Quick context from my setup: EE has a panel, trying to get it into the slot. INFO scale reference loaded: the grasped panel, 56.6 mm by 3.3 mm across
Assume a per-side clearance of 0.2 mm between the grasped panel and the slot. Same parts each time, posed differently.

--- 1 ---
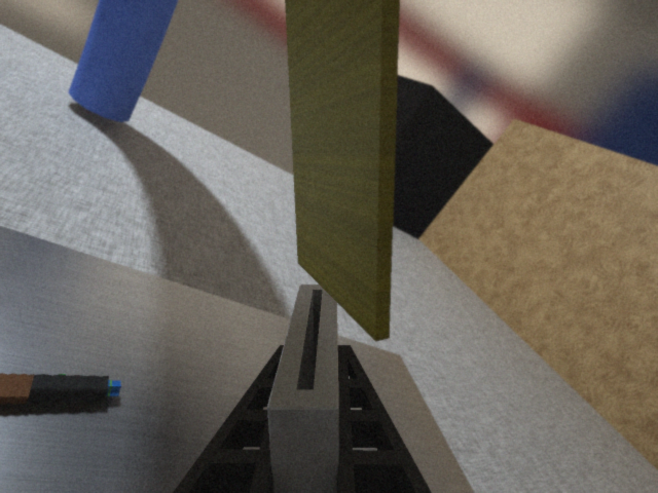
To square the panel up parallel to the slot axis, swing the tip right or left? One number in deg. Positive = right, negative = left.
-0.8
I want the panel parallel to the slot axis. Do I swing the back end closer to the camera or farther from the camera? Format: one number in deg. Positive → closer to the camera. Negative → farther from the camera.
-0.9
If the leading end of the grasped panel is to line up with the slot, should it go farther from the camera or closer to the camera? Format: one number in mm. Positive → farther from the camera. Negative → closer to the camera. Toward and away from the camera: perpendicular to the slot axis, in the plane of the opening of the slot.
1.0
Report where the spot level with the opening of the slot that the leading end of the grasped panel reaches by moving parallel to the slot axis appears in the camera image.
[332, 327]
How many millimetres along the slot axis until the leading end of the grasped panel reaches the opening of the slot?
11.3 mm

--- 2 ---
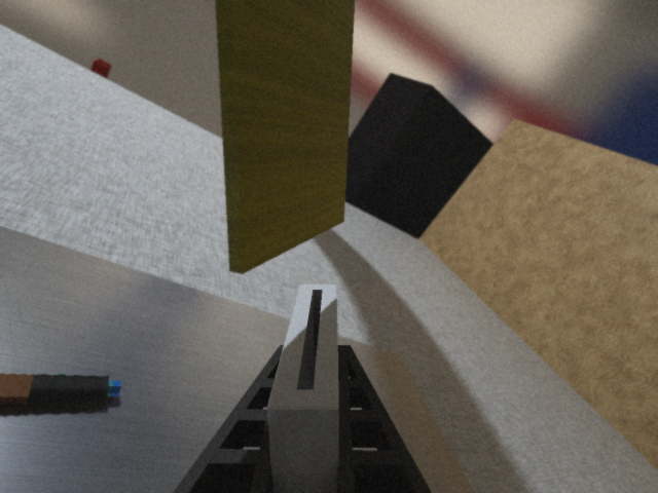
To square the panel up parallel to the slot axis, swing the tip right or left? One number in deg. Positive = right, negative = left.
2.3
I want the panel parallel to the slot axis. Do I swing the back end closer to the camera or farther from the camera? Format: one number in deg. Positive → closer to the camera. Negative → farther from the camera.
-1.9
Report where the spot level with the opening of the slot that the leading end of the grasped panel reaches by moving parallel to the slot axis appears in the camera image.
[304, 326]
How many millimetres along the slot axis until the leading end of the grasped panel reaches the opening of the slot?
26.2 mm

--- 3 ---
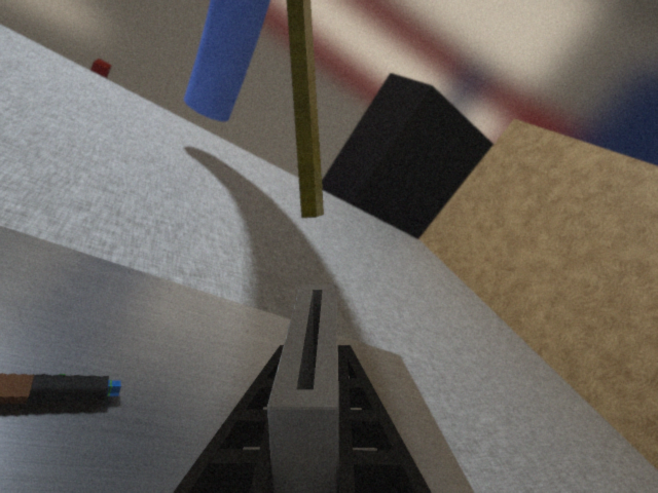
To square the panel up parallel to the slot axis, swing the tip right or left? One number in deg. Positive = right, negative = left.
-2.7
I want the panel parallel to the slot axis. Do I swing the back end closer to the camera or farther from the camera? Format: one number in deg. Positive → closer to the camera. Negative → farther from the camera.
9.3
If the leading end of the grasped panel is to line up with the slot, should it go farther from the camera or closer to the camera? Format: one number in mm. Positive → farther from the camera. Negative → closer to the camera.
-8.0
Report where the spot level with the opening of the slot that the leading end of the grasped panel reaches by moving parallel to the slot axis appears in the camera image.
[317, 313]
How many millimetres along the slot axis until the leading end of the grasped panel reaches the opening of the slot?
31.7 mm

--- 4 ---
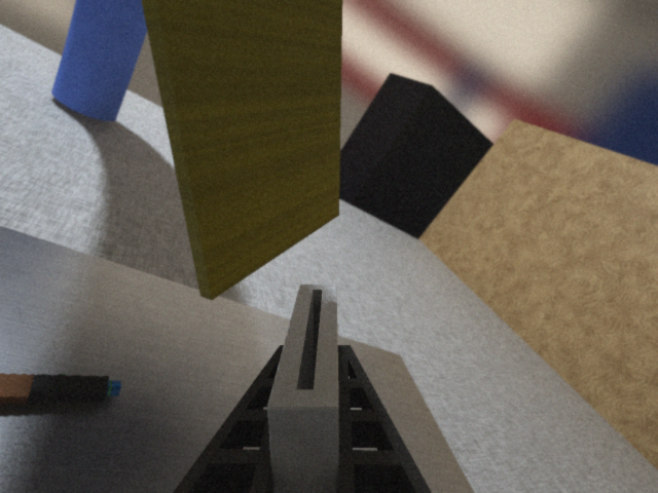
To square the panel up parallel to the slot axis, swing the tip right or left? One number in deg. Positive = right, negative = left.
-0.6
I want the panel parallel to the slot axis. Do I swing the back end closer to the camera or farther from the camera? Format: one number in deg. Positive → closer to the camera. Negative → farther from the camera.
-11.4
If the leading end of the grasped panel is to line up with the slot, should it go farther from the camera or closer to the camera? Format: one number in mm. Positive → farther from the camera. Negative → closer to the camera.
0.2
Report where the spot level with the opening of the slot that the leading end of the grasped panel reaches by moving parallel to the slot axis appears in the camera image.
[288, 327]
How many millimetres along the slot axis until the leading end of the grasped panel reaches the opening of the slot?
24.6 mm

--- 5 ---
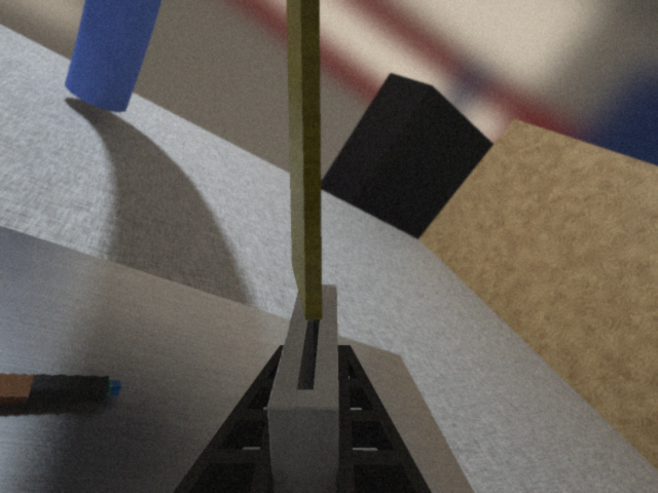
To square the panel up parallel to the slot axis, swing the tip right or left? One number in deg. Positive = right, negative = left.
0.6
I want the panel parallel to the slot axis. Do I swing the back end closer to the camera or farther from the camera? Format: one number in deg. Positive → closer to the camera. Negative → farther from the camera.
6.9
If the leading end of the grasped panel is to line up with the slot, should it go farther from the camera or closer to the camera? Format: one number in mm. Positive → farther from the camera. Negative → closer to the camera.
1.7
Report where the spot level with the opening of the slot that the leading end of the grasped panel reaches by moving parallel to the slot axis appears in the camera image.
[303, 329]
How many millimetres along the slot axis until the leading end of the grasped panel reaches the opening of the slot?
13.8 mm

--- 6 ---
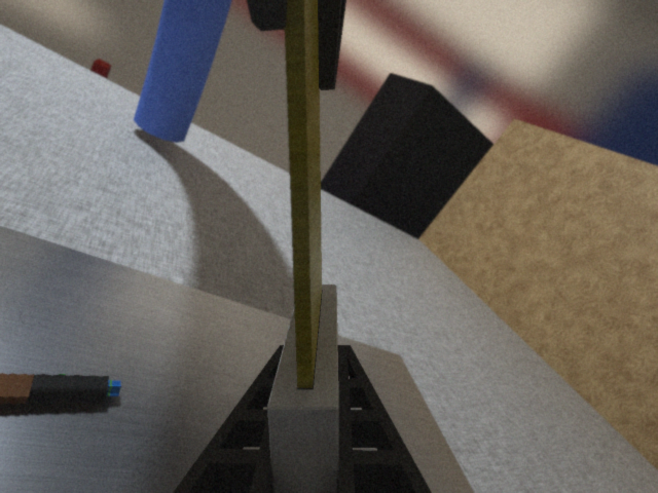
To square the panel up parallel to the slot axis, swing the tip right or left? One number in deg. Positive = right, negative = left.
0.0
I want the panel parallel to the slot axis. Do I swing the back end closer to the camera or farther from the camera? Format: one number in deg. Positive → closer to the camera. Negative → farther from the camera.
0.0
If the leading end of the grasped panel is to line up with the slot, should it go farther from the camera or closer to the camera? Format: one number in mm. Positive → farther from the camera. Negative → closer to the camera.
-0.1
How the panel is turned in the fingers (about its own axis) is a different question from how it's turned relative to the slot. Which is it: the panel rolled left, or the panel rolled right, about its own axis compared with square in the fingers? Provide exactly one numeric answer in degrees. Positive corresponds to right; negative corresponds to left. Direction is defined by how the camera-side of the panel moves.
8.4
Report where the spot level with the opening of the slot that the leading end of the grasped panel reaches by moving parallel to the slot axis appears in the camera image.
[313, 325]
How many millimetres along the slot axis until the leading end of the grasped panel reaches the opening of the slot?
0.2 mm

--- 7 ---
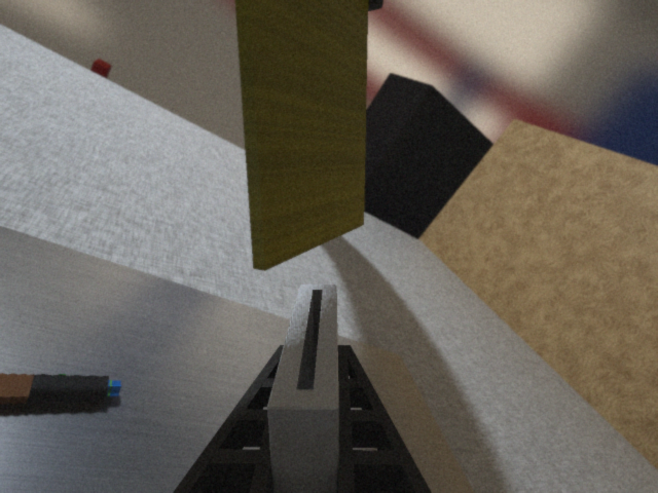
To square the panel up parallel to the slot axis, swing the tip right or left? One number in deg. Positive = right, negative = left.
0.0
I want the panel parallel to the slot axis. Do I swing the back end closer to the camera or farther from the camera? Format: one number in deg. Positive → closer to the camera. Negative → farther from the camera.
0.0
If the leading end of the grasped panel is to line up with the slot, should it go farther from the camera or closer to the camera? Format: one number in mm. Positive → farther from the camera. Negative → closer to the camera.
-4.8
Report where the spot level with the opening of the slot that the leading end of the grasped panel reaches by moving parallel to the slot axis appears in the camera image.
[322, 318]
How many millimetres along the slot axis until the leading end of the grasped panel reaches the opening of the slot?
24.5 mm

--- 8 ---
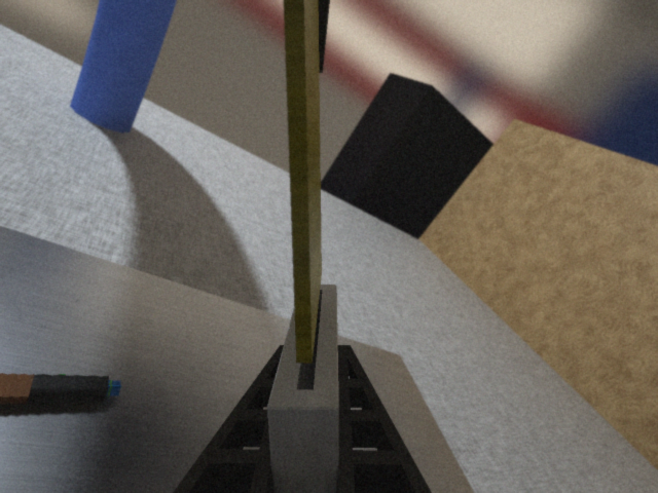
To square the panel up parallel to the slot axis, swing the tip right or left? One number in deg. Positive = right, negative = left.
0.0
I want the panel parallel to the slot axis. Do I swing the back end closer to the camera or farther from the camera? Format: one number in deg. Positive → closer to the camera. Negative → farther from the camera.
0.0
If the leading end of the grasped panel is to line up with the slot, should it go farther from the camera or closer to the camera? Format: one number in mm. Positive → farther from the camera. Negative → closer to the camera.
0.0
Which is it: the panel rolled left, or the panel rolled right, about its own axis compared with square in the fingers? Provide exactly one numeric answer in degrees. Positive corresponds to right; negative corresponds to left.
0.0
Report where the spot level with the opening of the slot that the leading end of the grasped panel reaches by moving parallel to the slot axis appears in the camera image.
[313, 326]
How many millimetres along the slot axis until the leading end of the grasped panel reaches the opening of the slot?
6.4 mm
